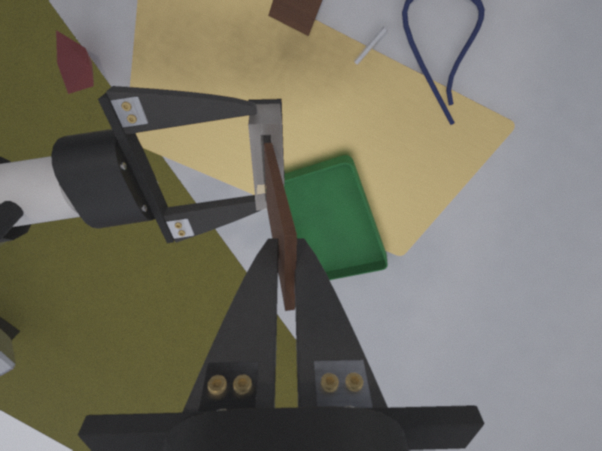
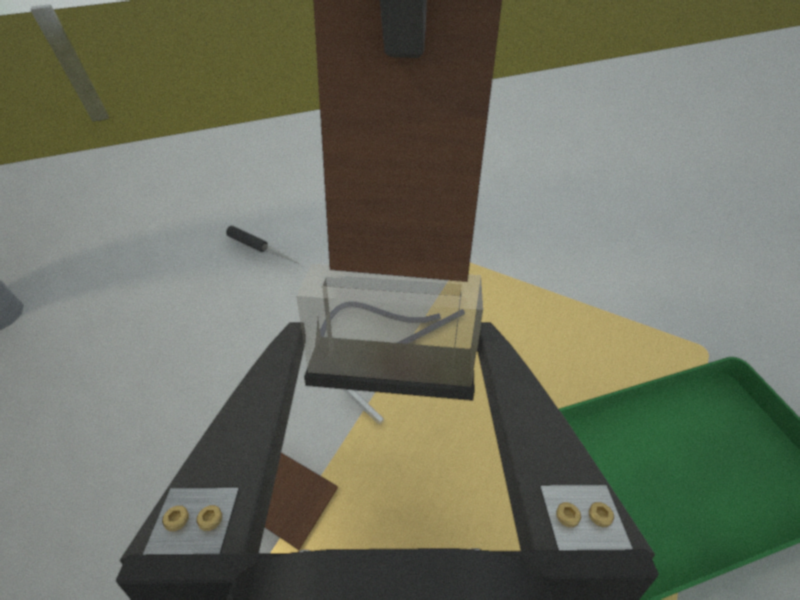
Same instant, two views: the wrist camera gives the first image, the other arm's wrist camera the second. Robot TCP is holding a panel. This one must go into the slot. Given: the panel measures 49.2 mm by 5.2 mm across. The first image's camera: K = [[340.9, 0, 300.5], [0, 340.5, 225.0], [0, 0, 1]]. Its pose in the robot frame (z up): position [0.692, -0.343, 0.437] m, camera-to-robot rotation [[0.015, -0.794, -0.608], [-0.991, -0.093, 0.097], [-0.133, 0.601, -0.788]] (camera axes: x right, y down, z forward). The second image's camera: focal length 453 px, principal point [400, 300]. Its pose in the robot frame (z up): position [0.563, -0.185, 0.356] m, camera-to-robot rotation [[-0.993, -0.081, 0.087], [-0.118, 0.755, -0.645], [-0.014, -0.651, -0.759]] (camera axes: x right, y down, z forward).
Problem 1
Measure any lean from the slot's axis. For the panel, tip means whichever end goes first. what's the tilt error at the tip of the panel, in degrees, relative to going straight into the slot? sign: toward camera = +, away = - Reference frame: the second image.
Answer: +5°

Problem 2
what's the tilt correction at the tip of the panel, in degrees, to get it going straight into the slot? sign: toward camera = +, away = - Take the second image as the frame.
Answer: -5°

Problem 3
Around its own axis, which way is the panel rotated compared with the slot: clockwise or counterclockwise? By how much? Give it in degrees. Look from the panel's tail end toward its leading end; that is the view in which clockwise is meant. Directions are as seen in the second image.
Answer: Clockwise, 1 deg

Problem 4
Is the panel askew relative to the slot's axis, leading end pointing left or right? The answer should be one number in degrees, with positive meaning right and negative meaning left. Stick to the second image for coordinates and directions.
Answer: -1
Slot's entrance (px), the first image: [268, 170]
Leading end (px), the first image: [269, 177]
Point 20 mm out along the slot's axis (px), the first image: [268, 185]
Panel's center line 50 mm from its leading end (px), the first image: [278, 221]
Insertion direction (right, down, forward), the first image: [-0.08, -0.61, 0.79]
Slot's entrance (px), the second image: [391, 285]
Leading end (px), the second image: [398, 273]
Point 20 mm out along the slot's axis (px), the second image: [391, 236]
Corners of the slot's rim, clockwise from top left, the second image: [325, 275], [461, 285], [461, 295], [321, 285]
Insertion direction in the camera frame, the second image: [-0.01, 0.80, 0.60]
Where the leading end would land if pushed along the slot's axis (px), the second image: [398, 284]
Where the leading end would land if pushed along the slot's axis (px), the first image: [269, 173]
